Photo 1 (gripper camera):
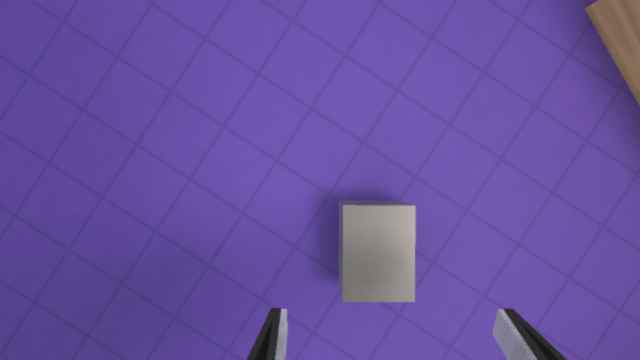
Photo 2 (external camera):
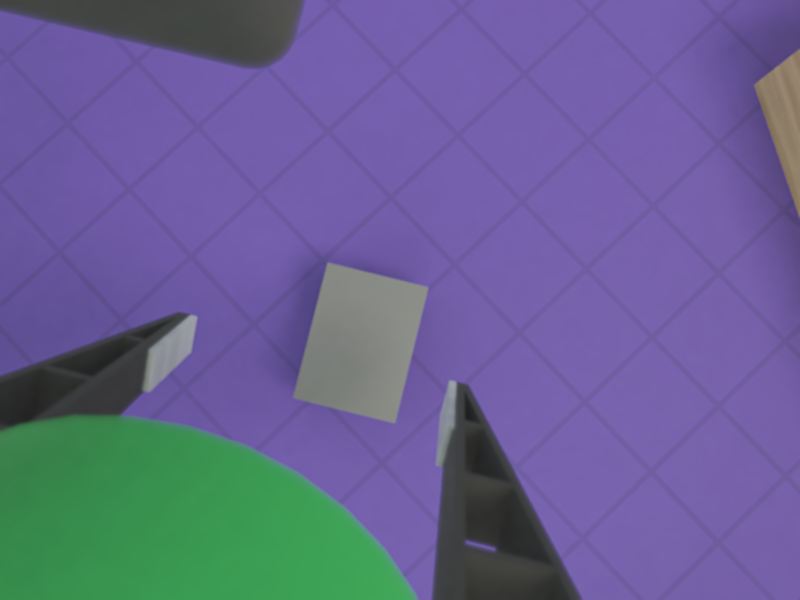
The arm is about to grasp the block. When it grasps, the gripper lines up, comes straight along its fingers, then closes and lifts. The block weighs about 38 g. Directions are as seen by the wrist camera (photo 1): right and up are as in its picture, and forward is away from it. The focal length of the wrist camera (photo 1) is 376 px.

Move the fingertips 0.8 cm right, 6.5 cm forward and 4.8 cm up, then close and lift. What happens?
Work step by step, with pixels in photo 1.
Open fingertips: (316, 170) and (448, 171)
Their height above the table: 1.8 cm
Way in: clear.
Between the pads: nothing. They close 0.6 cm to the side of it.
Answer: The fingers miss it, and close on air.
